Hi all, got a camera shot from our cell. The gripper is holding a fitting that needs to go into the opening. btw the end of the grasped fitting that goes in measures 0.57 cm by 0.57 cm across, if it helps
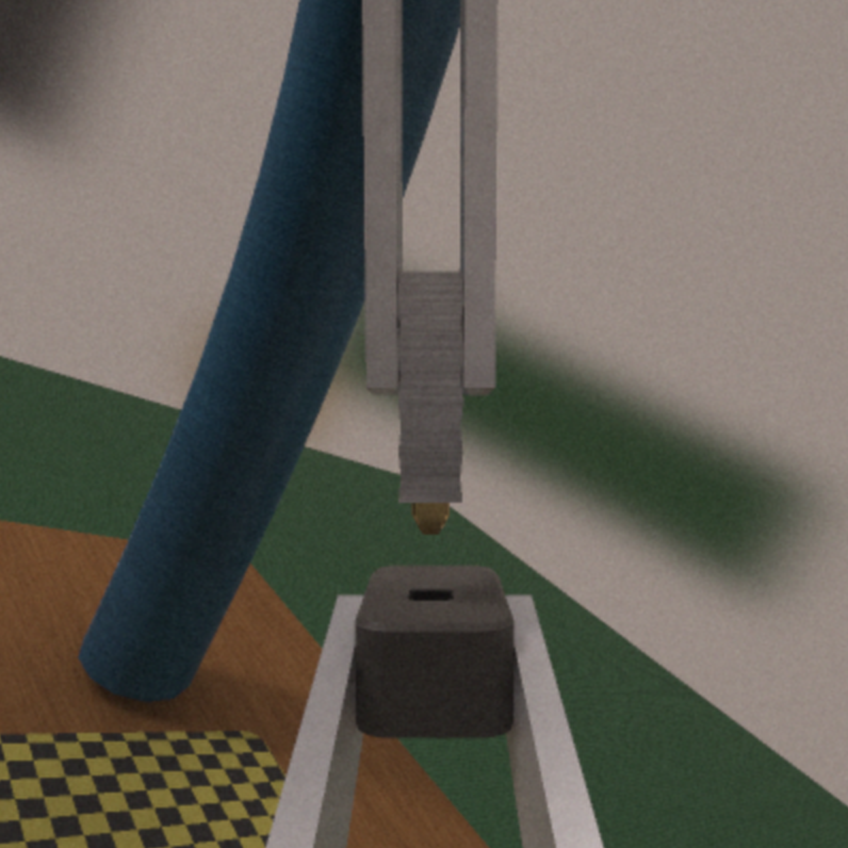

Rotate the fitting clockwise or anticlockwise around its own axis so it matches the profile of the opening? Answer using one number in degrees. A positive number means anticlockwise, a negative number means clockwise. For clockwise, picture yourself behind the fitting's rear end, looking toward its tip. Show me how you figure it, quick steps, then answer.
Across its tip, its midline runs from [422, 533] to [439, 533]
Matched to the opening, that would run from [422, 533] to [439, 533]
So it's rolled about 0°
Answer: 0

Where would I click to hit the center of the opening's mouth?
[430, 594]

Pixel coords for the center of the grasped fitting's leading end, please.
[430, 533]

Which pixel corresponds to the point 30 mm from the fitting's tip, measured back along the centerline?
[430, 336]

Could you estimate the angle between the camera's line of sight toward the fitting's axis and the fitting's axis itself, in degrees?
80°

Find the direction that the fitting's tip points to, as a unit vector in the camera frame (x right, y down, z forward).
[0.00, 0.99, 0.10]

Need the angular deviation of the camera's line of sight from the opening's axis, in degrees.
75°

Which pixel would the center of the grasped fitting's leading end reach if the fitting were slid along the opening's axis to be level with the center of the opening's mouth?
[430, 594]
